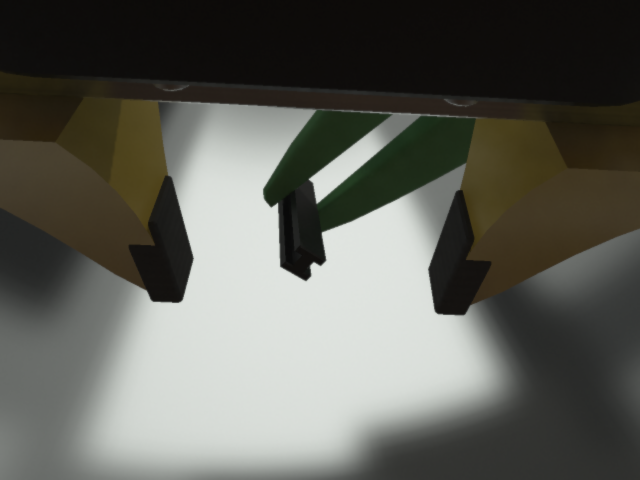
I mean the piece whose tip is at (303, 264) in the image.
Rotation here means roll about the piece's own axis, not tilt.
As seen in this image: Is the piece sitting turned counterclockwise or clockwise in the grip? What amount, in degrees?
17 deg counterclockwise

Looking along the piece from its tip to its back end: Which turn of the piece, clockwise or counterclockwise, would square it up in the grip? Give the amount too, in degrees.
17 deg clockwise

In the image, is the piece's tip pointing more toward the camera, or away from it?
toward

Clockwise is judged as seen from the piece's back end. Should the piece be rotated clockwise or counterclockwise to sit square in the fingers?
counterclockwise
